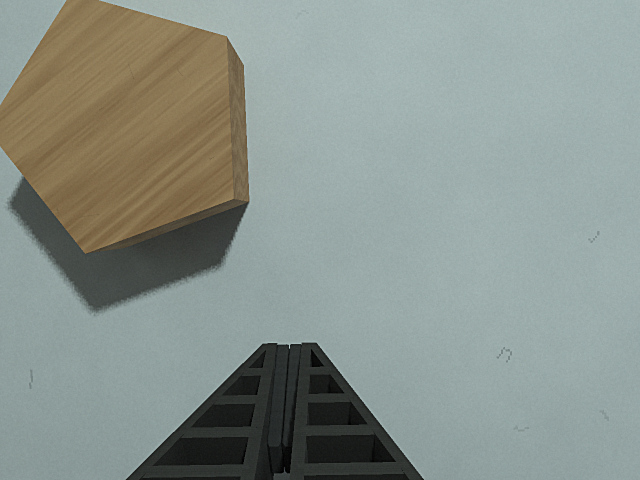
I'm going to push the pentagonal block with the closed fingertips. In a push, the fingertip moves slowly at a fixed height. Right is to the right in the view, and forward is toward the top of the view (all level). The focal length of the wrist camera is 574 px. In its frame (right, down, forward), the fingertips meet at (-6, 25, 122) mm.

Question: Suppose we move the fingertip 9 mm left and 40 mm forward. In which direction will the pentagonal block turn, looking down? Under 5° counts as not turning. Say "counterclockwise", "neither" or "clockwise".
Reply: counterclockwise

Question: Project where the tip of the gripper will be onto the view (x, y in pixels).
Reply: (245, 170)

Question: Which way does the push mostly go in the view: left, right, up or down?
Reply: up

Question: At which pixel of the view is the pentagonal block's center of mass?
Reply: (138, 130)
